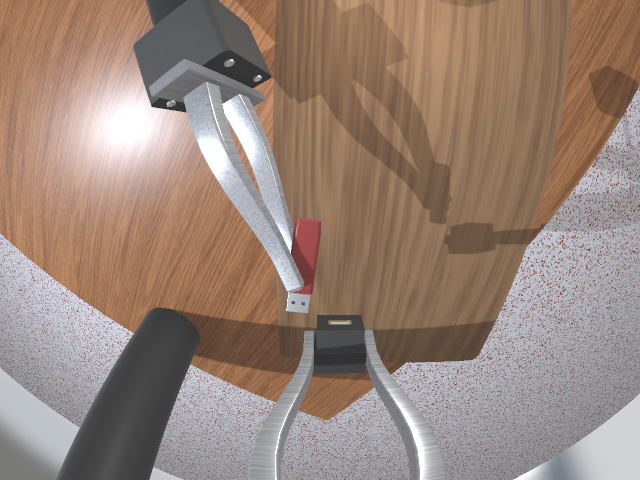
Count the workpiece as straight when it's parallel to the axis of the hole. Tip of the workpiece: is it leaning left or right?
Left.

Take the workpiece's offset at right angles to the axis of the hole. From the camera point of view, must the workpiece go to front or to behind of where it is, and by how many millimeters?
To front, 9 mm

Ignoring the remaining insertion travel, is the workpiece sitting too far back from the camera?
Yes.

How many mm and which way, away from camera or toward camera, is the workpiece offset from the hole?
9 mm away from the camera.

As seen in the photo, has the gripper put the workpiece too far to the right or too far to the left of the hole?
It has put it too far to the left.

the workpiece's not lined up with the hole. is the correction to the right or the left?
to the right

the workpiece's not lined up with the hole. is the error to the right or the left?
to the left

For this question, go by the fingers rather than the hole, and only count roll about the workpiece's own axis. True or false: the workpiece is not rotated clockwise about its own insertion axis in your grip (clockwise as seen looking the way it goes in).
True
